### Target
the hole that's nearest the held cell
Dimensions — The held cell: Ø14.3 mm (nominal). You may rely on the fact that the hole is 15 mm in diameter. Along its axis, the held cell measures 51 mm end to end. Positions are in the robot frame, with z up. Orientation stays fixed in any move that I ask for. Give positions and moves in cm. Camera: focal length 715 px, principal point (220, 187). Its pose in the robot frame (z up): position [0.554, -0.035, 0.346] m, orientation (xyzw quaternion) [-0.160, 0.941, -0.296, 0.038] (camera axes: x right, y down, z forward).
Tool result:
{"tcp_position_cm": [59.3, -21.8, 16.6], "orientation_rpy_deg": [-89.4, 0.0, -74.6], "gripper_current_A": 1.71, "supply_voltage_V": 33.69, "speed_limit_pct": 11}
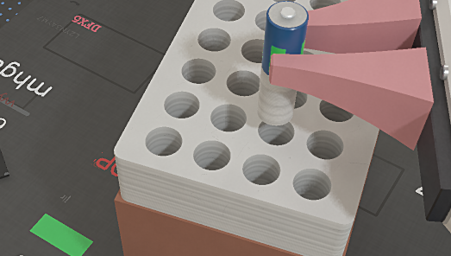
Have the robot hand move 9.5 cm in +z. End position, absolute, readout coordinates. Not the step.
[59.3, -21.8, 26.1]
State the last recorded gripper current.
1.71 A
